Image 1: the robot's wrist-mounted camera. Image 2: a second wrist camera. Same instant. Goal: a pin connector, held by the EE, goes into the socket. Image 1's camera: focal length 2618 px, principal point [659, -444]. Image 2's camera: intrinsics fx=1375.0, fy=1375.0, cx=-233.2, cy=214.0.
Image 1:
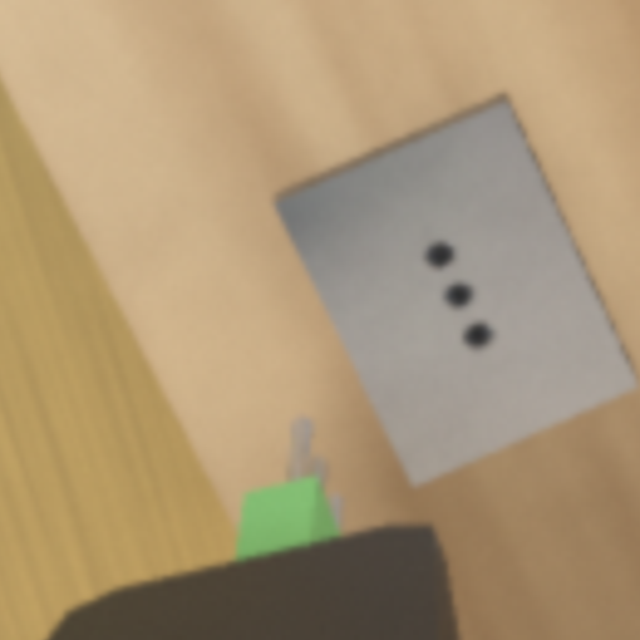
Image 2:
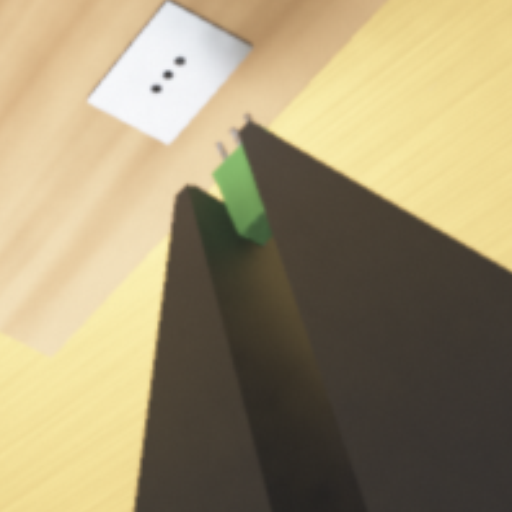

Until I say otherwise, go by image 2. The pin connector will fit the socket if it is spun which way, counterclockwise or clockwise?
counterclockwise
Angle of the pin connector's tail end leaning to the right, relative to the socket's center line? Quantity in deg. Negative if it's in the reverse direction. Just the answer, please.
12
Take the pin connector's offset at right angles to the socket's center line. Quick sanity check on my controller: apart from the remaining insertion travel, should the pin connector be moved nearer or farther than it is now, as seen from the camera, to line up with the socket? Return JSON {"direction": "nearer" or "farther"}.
{"direction": "nearer"}
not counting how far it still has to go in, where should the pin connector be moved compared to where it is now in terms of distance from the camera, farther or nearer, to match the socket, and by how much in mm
nearer, 4.5 mm
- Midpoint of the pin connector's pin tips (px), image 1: [318, 463]
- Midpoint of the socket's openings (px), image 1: [459, 297]
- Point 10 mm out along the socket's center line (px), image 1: [473, 399]
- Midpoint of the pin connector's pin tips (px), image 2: [233, 130]
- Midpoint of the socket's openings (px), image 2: [168, 75]
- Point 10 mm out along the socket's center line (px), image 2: [170, 118]
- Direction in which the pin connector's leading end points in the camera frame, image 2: [0.00, -0.59, 0.81]
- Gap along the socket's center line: 7.4 mm
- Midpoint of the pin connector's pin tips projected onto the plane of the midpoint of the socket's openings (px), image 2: [229, 98]
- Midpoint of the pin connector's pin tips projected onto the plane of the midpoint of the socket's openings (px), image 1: [316, 385]
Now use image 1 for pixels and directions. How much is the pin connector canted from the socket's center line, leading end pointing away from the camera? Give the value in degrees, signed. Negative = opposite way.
-10
